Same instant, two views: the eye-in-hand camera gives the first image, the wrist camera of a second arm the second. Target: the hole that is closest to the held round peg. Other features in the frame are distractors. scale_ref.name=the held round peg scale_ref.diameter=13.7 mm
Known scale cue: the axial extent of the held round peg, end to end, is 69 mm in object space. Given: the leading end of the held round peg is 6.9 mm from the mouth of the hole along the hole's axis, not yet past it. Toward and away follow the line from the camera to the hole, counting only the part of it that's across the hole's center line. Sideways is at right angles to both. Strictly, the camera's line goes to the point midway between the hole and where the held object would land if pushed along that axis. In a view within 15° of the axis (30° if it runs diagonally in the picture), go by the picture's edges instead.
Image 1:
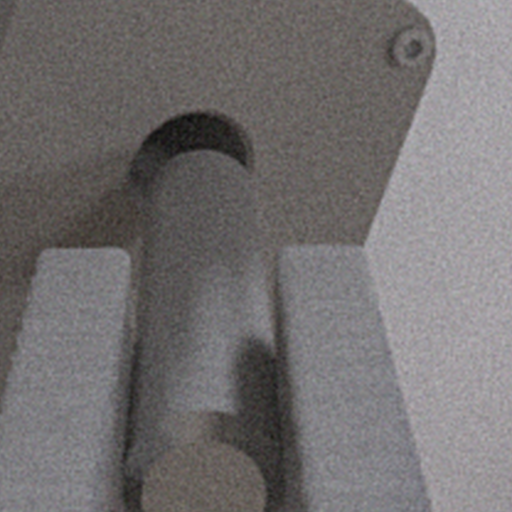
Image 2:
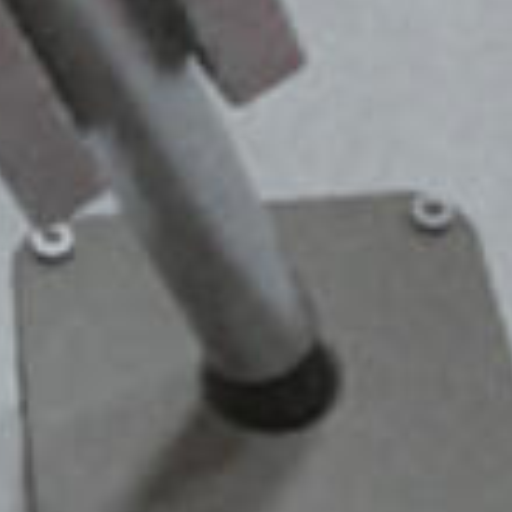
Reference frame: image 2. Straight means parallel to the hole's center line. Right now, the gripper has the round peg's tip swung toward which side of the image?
Right
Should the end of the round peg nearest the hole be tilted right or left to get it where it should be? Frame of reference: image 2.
left
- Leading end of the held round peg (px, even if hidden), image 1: [202, 198]
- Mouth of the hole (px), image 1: [190, 173]
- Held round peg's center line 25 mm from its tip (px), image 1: [202, 280]
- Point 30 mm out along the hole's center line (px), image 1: [280, 294]
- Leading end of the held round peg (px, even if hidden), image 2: [265, 341]
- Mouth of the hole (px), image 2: [270, 376]
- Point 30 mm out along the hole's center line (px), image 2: [287, 207]
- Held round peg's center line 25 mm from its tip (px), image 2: [193, 208]
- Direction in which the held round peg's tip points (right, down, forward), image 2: [0.41, 0.57, 0.71]
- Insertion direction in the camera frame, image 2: [0.05, 0.62, 0.78]
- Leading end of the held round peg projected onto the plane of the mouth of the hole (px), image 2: [262, 377]
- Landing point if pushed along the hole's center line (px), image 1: [183, 172]
